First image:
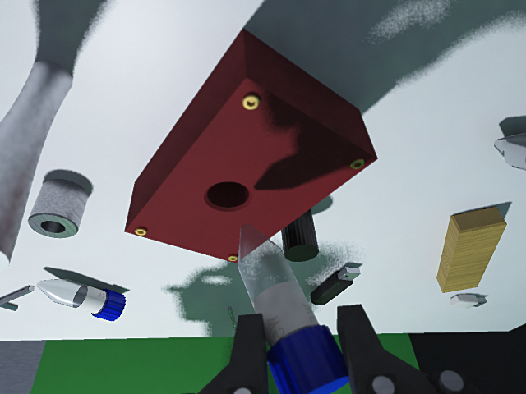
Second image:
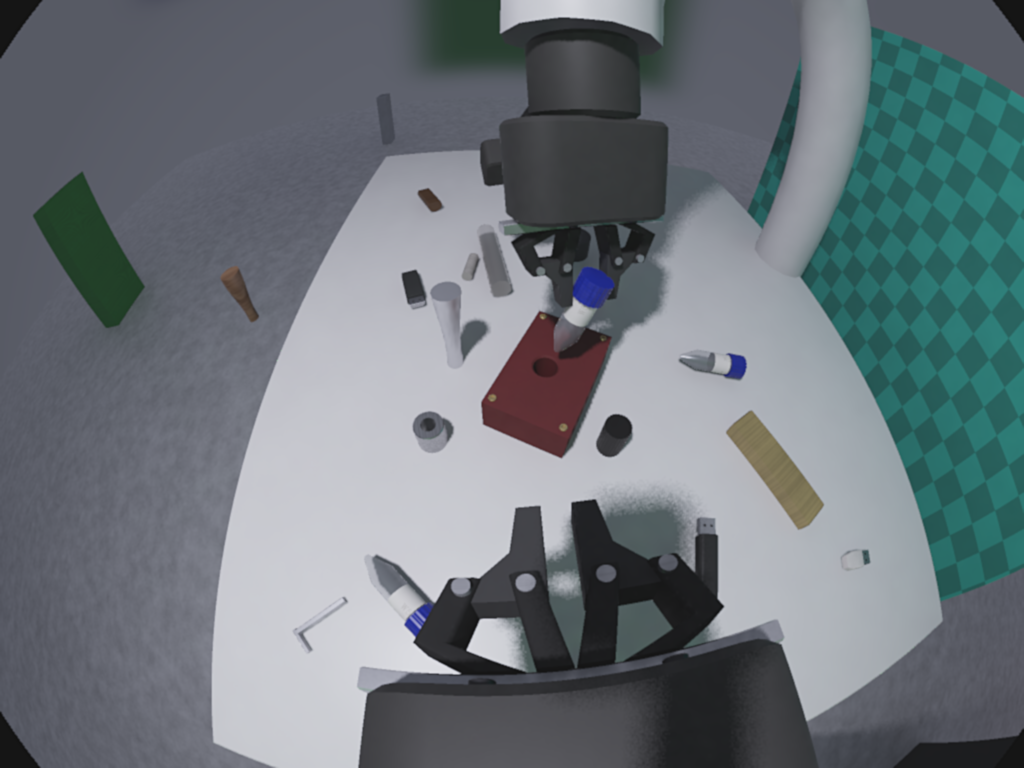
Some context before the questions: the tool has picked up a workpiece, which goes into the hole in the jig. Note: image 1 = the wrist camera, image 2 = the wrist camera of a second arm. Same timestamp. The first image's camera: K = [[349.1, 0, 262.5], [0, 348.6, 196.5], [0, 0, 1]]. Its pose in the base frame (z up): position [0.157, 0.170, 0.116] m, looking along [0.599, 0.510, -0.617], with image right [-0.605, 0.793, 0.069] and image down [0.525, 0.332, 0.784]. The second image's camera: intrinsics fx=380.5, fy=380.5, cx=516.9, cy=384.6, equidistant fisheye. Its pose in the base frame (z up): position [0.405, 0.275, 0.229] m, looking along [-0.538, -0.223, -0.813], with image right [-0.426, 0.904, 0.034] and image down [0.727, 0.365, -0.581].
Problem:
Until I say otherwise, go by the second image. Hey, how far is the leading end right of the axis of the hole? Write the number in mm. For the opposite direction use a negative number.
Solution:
5.8
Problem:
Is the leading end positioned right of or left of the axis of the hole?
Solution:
right
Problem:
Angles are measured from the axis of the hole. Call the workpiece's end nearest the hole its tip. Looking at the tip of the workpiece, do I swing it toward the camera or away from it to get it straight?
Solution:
Away
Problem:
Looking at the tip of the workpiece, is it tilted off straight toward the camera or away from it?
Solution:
Toward
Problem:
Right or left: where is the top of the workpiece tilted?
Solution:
right
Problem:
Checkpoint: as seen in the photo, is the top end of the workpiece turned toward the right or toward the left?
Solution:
right
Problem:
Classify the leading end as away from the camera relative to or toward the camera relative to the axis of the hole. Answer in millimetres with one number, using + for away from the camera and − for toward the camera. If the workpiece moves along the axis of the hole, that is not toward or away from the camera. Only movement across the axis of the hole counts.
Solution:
2.5
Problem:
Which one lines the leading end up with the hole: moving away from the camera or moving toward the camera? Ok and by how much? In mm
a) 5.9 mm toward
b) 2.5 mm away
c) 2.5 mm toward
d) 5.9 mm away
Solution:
c
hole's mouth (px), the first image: [228, 197]
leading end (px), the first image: [245, 227]
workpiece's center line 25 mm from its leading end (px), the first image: [271, 284]
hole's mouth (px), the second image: [545, 366]
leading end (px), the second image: [557, 350]
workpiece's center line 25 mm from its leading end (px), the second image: [573, 322]
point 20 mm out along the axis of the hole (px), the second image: [548, 346]
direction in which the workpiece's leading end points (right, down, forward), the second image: [-0.32, 0.63, 0.71]
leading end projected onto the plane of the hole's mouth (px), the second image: [554, 364]
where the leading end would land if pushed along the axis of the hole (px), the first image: [244, 196]
